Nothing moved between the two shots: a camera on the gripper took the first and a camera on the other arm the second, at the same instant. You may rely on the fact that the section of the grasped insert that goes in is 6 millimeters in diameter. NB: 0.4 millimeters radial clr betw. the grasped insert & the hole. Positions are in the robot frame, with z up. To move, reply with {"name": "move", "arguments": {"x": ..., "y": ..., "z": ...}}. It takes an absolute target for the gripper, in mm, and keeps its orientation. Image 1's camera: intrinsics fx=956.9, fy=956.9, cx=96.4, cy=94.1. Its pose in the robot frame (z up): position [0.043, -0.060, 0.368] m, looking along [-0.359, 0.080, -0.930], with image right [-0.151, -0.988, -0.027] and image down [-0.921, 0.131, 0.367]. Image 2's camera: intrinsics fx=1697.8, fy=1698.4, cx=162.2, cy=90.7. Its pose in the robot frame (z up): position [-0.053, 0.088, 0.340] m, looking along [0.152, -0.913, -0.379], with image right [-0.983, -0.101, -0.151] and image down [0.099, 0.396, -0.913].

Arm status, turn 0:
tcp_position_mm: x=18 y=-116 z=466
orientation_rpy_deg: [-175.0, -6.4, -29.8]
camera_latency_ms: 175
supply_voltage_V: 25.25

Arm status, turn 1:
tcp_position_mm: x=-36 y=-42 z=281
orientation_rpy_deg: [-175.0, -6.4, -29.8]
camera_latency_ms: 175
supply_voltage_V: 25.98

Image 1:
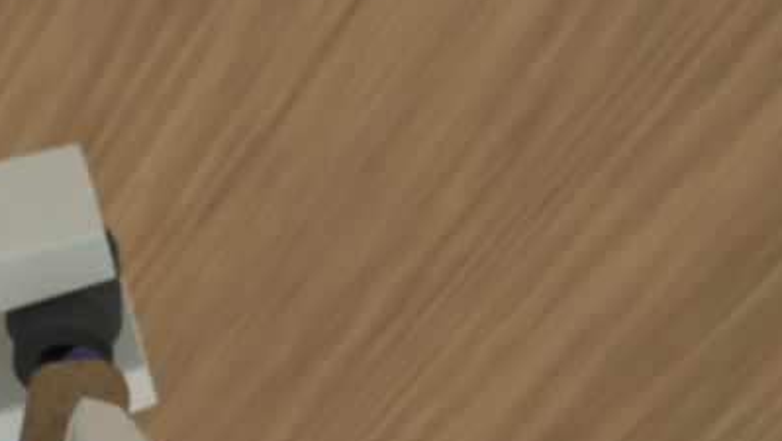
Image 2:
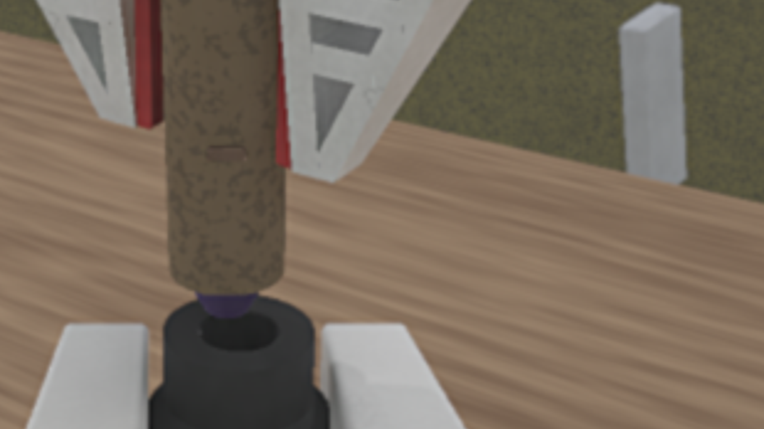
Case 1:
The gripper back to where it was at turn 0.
{"name": "move", "arguments": {"x": 18, "y": -116, "z": 466}}
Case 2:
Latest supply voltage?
25.98 V
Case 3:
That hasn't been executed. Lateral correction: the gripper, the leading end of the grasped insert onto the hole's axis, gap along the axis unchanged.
{"name": "move", "arguments": {"x": -37, "y": -39, "z": 281}}
